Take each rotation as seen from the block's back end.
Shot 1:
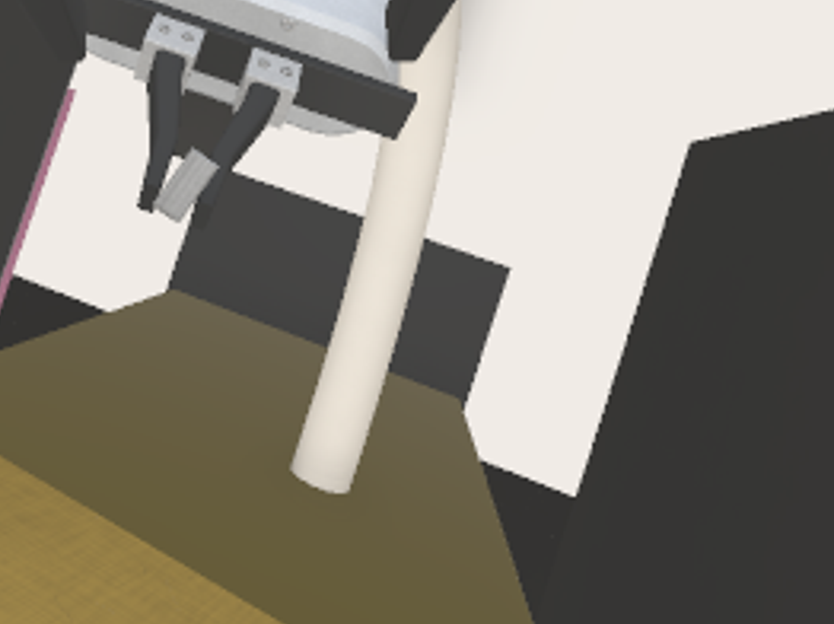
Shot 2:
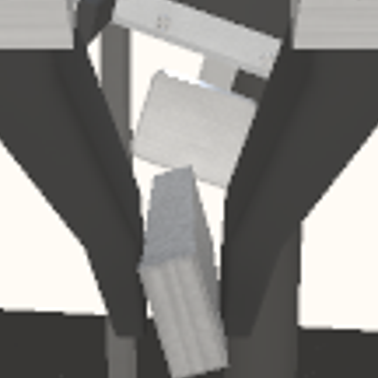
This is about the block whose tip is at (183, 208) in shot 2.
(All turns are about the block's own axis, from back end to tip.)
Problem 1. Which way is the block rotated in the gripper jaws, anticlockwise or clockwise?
anticlockwise
